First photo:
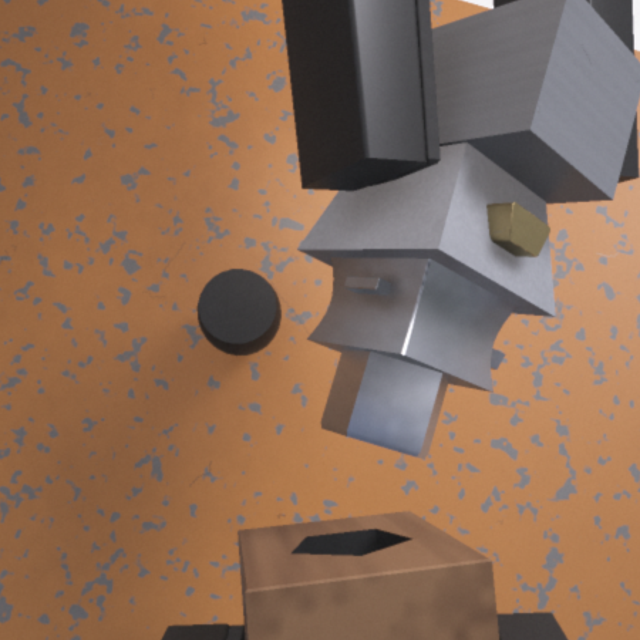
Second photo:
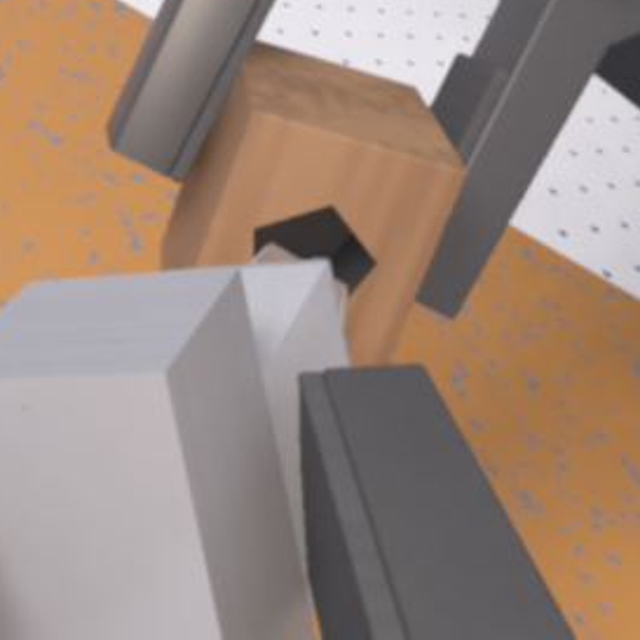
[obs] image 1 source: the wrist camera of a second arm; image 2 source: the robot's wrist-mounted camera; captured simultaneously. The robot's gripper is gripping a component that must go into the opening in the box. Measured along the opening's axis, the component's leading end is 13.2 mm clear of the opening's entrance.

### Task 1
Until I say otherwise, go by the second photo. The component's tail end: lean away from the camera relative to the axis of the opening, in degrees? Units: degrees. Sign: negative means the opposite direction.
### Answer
-12
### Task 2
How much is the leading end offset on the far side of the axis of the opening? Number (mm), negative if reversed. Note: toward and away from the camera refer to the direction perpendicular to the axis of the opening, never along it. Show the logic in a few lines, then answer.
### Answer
The second photo: leading end at [286, 309], opening at [308, 264]
The first photo: leading end at [375, 444], opening at [349, 542]
Let g be the gap along the axis, d the offset away from the second photo's camera, and s the offset to the right in the second photo
s ≈ -4.1 mm
In the second photo it looks 4.5 mm out along the axis: 0.51 g + 0.86 d + 0.02 s = 4.5
In the first photo it looks 13.1 mm out along the axis: 0.98 g + 0.16 d - 0.13 s = 13.1
Solving: g = 13.2 mm, d = -2.5 mm
Answer: -2.5
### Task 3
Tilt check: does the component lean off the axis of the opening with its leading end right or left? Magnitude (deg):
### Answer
right, 18°
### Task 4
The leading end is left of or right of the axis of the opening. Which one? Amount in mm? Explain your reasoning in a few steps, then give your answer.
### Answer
Leading end at [286, 309], opening at [308, 264]
Gap along the axis ≈ 13.2 mm
Pushed straight in, it lands at [274, 254]
Its miss has a component of 31.5 px left
Scale that way ≈ 7.6 px/mm
Offset = 31.5 / 7.6 = 4.1 mm
Answer: left, 4.1 mm
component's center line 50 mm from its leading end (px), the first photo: [468, 124]
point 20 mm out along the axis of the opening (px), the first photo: [338, 400]
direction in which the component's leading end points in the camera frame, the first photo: [-0.28, 0.95, -0.11]
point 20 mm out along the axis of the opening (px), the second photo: [332, 353]
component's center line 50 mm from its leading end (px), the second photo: [144, 561]
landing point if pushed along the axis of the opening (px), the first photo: [383, 538]
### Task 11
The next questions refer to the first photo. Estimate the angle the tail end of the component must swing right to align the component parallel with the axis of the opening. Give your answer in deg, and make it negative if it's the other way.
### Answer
-21
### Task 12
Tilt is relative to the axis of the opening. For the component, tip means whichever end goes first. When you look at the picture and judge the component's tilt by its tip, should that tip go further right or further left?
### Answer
The tip should go further right.
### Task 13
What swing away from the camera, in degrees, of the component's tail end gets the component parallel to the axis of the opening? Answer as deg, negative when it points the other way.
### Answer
-4
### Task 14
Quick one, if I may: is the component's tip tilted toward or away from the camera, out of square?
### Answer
Toward
